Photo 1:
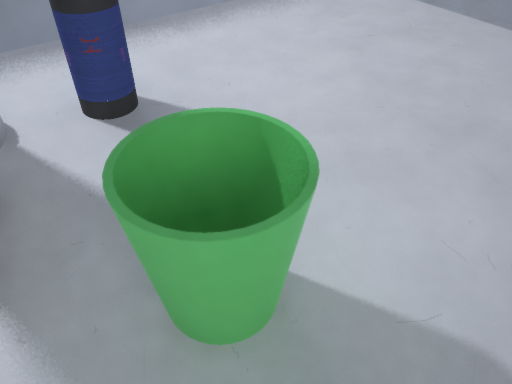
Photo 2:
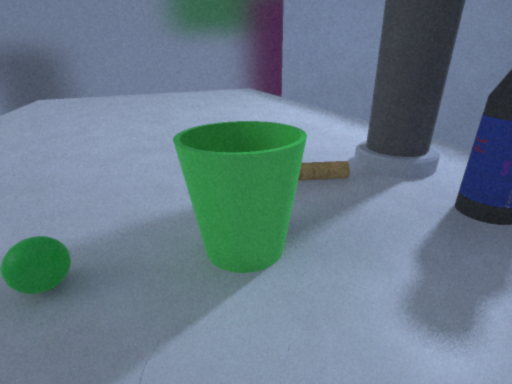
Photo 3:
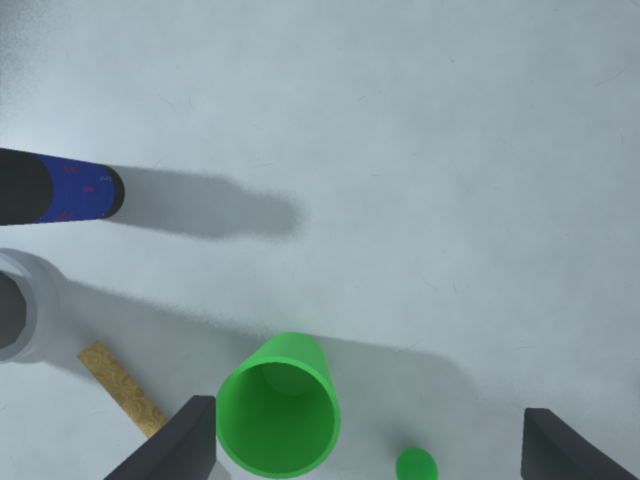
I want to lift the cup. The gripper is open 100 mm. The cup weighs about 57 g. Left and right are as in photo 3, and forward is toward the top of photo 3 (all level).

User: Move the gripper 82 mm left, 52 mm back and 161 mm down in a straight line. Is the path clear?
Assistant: No
